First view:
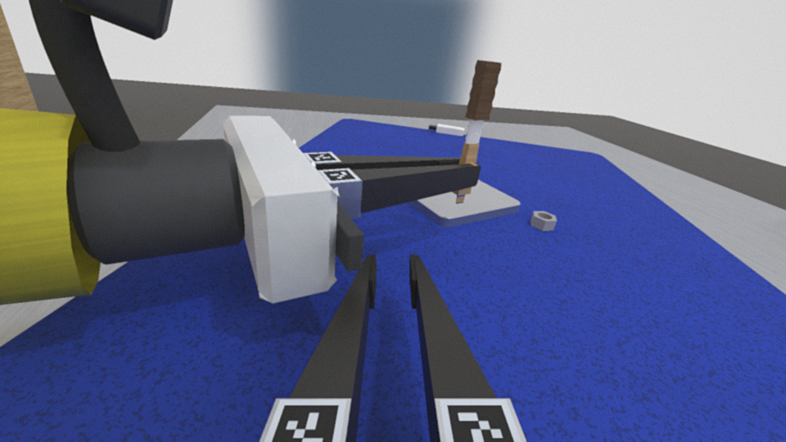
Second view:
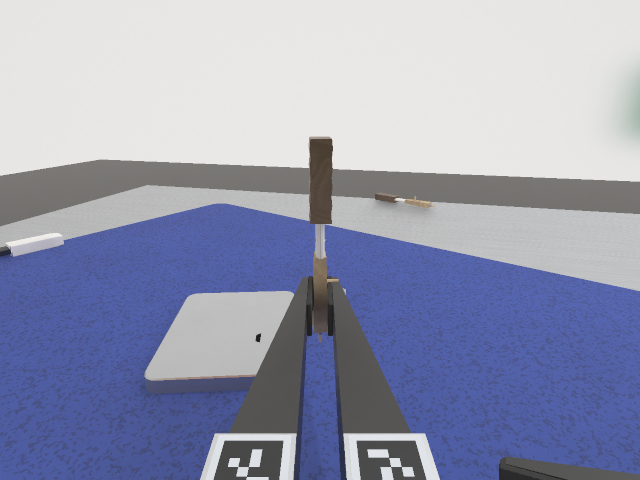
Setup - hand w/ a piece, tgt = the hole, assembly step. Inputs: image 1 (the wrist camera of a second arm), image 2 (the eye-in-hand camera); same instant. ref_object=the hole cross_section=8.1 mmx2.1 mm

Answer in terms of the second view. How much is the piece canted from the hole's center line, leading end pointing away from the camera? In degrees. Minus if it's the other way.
0
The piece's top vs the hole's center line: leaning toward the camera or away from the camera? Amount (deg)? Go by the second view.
0°
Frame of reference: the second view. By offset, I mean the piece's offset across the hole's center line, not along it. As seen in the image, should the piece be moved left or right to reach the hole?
Left
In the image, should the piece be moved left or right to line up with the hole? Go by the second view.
Left
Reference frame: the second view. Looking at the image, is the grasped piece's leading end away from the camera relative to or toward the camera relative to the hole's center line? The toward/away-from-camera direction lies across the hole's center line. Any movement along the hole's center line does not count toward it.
toward
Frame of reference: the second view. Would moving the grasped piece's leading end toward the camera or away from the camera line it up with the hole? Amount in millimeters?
away, 32 mm
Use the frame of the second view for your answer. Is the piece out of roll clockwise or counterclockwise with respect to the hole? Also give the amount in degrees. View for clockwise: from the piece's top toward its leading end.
Hard to tell from this view: somewhere between 4° clockwise and 27° counterclockwise. I'd look again from closer, or from another side.
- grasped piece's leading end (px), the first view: (459, 202)
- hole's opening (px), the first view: (459, 202)
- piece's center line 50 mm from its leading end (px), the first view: (475, 124)
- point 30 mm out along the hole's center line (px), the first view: (467, 165)
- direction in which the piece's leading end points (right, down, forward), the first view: [-0.11, 0.88, 0.46]
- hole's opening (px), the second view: (258, 337)
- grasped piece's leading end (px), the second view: (319, 339)
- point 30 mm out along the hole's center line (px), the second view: (254, 285)
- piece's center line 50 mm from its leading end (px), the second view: (320, 228)
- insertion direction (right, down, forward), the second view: [0.00, 0.94, 0.33]
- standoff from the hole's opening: 18 mm
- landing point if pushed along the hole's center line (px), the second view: (319, 374)
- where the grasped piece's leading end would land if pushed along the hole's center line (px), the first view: (453, 226)
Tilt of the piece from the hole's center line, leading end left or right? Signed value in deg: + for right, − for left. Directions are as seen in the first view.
0
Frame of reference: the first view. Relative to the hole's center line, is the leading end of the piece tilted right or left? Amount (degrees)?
0°
